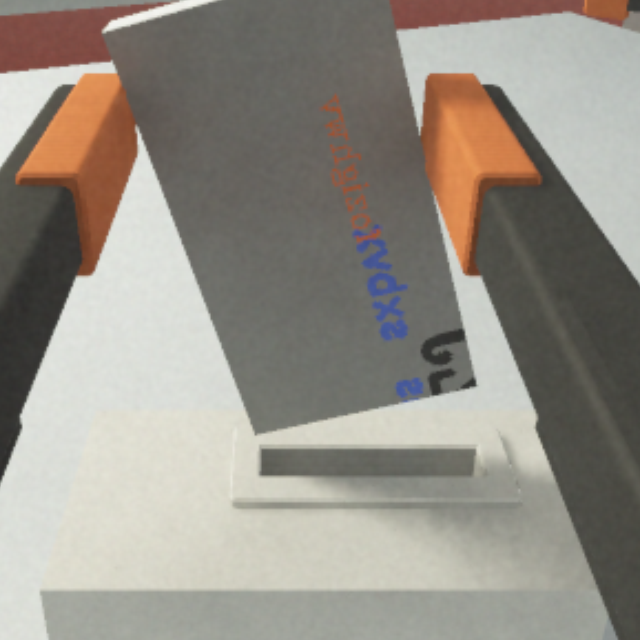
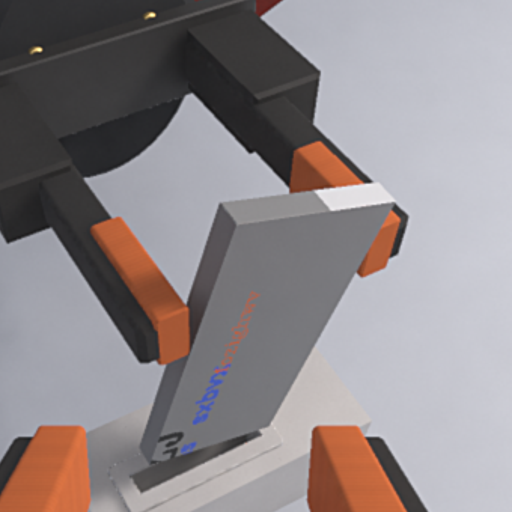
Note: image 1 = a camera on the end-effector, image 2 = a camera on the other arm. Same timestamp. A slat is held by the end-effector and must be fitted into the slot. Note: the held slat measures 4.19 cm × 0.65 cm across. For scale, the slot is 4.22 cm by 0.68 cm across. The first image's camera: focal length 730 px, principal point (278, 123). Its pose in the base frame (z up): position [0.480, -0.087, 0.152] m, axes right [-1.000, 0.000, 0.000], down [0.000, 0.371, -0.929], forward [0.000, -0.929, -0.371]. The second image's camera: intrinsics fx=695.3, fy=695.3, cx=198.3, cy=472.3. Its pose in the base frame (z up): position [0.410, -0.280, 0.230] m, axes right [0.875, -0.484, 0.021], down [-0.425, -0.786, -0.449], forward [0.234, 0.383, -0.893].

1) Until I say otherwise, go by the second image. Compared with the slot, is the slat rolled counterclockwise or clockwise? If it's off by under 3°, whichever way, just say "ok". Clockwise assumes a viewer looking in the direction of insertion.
ok
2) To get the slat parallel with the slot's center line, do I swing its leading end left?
no
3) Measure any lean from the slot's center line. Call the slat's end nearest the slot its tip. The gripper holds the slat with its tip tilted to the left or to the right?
The tip is tilted to the left.
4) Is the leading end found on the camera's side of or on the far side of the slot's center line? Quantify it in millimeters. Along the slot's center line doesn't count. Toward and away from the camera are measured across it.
camera's side, 0.8 mm
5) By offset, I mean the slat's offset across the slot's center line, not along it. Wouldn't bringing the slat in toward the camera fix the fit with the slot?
No
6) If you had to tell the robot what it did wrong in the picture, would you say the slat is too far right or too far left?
I'd say it's too far right.
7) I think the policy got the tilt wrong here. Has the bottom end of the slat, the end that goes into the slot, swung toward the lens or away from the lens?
toward
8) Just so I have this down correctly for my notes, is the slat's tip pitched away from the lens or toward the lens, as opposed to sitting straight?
Toward
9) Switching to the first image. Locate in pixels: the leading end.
(362, 399)
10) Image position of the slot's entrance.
(371, 460)
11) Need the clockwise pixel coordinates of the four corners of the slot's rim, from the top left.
(261, 446), (476, 446), (485, 474), (260, 474)
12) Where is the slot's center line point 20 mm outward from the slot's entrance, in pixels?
(376, 376)
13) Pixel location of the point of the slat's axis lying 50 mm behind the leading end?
(292, 166)
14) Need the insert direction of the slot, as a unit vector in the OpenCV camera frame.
[0.00, 0.93, 0.37]
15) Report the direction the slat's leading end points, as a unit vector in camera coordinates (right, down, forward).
[0.27, 0.89, 0.36]
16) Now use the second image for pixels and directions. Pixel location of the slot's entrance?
(196, 454)
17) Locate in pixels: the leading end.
(206, 436)
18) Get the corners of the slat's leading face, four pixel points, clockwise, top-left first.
(138, 447), (257, 411), (268, 426), (149, 465)
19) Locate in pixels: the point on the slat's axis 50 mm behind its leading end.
(263, 311)
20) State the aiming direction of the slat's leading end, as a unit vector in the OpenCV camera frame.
[-0.26, 0.55, 0.80]
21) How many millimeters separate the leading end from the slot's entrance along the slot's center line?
12.8 mm
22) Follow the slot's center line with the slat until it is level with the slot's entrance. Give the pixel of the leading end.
(205, 457)
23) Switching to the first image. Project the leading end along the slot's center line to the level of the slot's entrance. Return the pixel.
(360, 451)
